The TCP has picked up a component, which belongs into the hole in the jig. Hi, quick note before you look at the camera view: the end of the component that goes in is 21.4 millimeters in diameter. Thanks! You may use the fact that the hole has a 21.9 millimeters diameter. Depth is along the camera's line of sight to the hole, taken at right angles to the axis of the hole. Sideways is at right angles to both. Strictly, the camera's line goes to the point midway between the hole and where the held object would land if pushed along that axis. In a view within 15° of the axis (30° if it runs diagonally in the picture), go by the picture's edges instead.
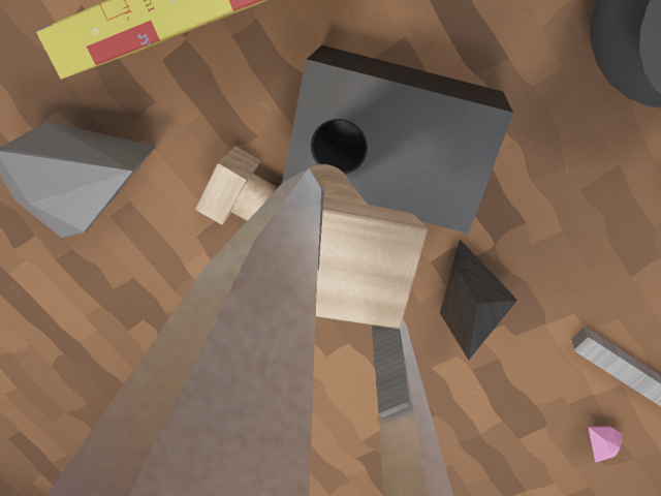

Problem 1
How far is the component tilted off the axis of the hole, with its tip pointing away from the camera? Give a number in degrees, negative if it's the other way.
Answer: 14
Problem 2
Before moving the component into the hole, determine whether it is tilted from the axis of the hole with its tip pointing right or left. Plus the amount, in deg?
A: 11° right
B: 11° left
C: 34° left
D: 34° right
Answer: B
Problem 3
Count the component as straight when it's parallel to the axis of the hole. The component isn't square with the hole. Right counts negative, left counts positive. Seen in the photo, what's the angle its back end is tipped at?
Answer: -11°
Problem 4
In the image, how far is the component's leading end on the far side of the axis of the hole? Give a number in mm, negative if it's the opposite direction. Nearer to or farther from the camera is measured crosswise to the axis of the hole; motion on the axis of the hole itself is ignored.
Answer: 7.9
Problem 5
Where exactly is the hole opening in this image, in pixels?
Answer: (338, 147)
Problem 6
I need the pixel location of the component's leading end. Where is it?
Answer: (322, 192)
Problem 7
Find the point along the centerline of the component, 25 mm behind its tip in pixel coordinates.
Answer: (330, 209)
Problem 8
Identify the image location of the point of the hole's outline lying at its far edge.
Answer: (328, 170)
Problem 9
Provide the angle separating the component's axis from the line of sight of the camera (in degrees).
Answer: 15
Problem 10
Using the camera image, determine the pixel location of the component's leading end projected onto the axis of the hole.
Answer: (327, 172)
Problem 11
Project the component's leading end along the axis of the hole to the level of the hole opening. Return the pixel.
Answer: (334, 165)
